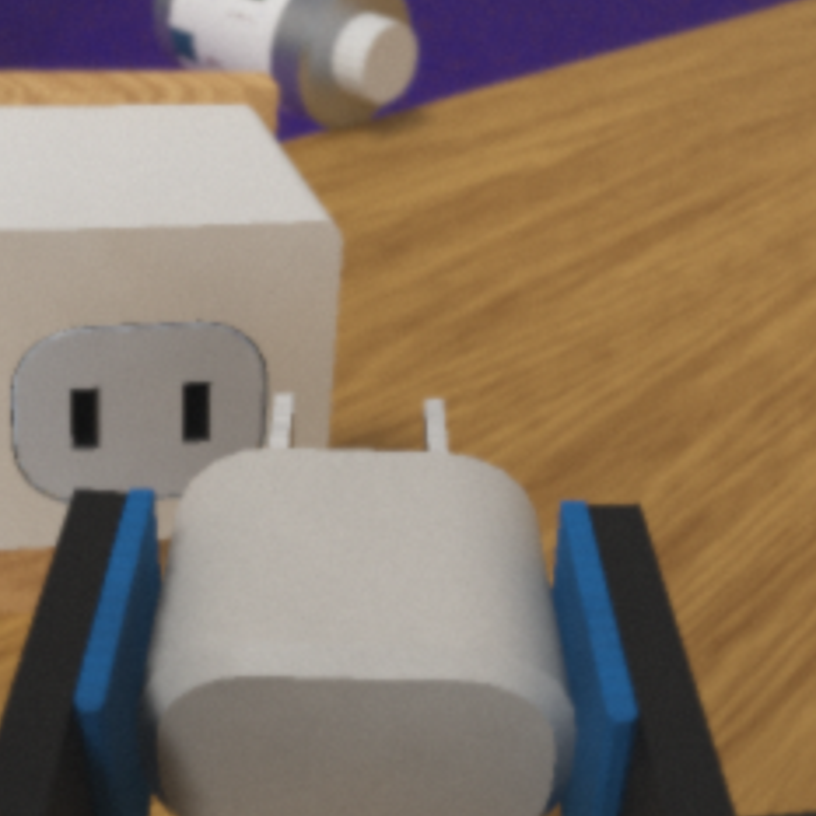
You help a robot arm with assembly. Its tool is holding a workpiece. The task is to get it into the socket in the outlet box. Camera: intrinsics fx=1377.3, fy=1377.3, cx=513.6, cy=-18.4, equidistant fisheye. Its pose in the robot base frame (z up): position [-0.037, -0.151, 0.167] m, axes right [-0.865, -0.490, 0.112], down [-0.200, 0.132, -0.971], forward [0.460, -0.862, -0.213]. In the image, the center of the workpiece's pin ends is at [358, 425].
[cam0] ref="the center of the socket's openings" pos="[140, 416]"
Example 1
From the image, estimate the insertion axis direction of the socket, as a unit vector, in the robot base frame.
[0.80, -0.60, 0.00]
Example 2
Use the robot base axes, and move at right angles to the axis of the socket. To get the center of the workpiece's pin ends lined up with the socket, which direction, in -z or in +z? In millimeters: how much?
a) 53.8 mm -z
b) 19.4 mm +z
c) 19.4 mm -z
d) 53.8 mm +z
c
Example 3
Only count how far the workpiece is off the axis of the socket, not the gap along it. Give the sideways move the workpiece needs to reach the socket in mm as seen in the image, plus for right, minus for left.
-19.2 mm
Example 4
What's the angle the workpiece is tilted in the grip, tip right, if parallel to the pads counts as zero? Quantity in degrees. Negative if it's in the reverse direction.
0.0
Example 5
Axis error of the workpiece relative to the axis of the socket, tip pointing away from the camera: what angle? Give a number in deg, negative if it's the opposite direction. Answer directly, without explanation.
+6.6
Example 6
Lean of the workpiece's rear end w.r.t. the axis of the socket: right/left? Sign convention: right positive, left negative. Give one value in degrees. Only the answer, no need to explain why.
-17.1
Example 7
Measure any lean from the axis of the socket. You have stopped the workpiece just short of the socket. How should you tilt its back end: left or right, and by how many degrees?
Right, 17.1°
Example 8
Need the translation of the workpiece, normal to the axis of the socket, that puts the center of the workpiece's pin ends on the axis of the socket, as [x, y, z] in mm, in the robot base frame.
[7.8, 10.4, -19.4]
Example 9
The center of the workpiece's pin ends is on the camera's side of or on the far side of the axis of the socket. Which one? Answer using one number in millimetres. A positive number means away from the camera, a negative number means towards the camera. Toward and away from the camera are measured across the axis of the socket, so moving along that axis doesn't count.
-13.2
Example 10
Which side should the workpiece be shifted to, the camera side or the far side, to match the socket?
The far side, 13.2 mm.
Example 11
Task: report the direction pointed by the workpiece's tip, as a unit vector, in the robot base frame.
[0.57, -0.82, 0.01]
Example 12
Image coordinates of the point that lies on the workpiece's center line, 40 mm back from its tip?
[355, 753]
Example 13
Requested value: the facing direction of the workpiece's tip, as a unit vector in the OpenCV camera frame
[-0.09, -0.23, 0.97]
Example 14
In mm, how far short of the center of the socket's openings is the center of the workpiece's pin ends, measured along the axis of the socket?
35.6 mm
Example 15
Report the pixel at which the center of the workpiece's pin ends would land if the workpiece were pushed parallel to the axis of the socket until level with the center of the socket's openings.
[259, 255]
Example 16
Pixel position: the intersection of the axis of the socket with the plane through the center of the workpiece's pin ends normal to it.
[209, 615]
